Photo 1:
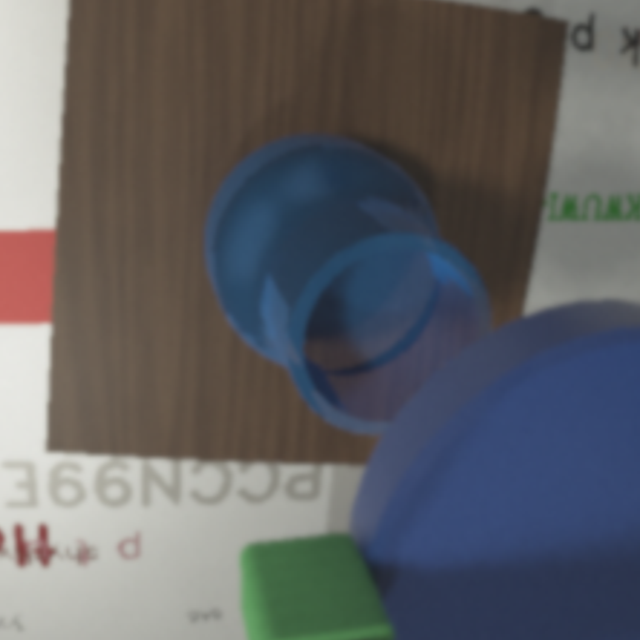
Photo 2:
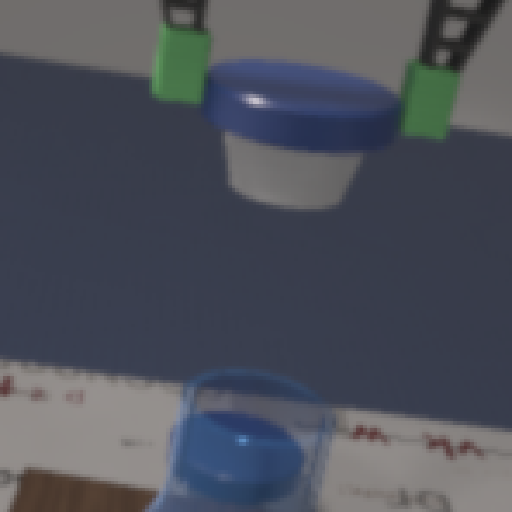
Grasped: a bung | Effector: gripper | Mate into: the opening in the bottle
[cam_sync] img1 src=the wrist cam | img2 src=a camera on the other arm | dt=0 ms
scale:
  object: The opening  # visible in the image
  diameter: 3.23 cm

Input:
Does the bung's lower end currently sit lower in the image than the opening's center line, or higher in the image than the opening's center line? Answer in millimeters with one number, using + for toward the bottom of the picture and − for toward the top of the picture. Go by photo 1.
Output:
-7.8

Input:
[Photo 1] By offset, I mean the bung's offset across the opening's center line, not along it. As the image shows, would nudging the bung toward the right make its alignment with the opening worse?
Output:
No

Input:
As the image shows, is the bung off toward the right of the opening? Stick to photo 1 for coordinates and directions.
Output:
No
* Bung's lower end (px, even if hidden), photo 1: [504, 435]
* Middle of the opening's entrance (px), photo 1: [393, 338]
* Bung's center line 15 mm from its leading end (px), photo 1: [555, 502]
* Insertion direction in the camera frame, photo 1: [-0.01, -0.28, 0.96]
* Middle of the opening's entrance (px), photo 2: [259, 405]
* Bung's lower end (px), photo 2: [285, 189]
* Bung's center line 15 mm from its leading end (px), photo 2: [296, 125]
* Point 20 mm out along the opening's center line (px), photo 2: [275, 329]
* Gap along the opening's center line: 51.5 mm
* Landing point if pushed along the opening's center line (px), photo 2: [245, 388]
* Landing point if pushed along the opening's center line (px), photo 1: [380, 296]

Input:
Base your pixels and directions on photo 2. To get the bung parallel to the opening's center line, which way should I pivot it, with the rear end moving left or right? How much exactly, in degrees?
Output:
2 degrees right

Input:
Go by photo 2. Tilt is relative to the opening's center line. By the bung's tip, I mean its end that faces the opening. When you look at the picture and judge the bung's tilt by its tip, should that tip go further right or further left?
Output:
The tip should go further left.
